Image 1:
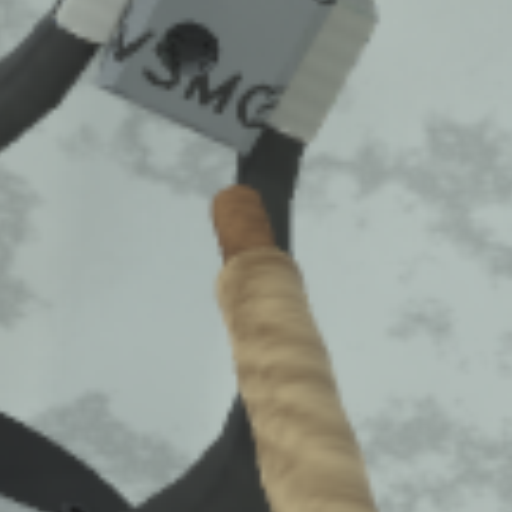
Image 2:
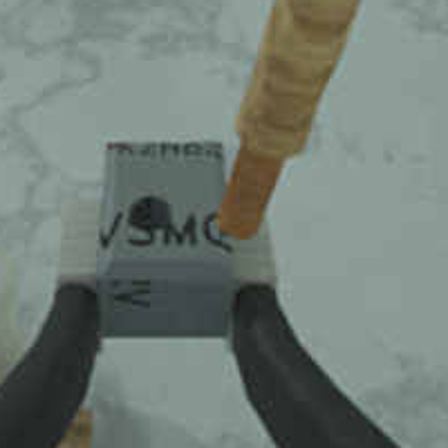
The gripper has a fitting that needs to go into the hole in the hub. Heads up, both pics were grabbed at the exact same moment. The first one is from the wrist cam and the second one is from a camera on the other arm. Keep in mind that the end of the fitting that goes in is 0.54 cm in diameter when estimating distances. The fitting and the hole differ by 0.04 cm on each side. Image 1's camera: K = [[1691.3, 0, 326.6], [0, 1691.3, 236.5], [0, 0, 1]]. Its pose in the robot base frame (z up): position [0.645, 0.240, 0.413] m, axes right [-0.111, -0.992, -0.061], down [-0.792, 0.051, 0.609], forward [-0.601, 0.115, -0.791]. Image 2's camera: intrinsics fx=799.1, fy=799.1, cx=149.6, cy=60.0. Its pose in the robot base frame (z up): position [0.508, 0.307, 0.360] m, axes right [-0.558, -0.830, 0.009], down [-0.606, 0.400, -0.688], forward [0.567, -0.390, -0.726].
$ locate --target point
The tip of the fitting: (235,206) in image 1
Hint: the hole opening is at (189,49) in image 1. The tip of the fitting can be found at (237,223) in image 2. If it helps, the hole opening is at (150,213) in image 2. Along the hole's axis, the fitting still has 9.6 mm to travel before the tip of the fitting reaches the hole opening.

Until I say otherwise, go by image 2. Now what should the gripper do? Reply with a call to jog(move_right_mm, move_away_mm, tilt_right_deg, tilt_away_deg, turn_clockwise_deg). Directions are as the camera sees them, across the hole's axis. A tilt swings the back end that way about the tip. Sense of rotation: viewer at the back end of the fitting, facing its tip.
jog(-11.2, 8.2, -10, -7, 0)
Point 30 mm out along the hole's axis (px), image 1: (158,201)
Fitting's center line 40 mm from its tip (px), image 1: (308,453)
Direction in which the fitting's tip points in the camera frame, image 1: [-0.19, -0.52, 0.83]
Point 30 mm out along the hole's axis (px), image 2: (151,47)
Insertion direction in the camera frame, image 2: [0.00, 0.75, 0.66]
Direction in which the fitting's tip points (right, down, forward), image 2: [-0.19, 0.81, 0.56]
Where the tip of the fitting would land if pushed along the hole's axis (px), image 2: (231,269)
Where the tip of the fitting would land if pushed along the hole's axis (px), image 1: (242,160)

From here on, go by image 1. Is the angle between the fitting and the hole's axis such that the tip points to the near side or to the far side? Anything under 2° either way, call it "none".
Far side

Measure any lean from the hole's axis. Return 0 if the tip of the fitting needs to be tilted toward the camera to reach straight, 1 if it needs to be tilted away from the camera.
0
